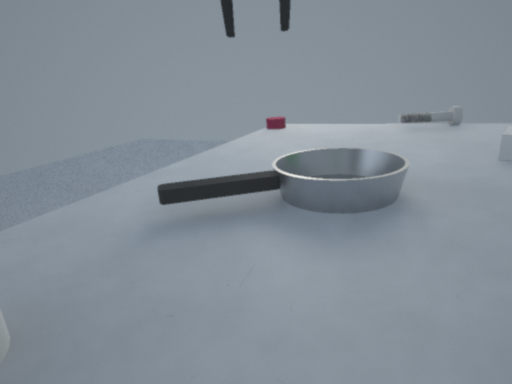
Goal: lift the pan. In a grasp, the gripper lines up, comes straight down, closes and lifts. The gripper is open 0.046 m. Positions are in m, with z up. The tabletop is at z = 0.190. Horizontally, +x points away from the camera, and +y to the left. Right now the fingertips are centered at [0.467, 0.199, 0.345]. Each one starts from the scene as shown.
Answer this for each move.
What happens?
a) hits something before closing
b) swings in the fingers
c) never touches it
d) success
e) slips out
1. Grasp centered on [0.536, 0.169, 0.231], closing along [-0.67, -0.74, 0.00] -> c
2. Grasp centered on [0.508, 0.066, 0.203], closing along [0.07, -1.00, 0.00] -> b
